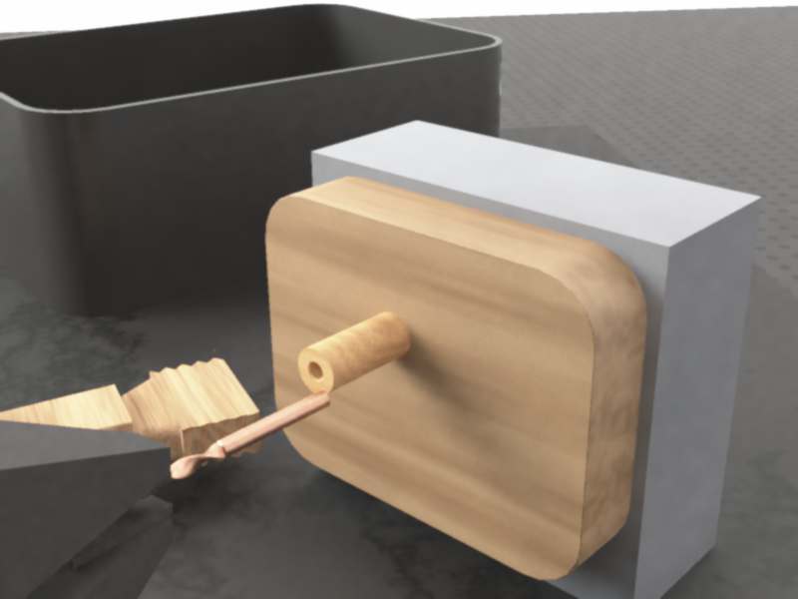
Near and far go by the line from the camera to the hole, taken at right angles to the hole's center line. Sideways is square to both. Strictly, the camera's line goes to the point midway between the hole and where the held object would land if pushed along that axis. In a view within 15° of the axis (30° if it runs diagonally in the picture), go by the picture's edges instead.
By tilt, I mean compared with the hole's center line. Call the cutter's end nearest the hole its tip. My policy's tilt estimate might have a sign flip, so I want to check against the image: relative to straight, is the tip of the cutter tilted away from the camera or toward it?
The tip is tilted toward the camera.

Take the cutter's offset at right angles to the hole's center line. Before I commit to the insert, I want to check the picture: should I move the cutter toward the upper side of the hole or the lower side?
Move it toward the upper side in the picture.
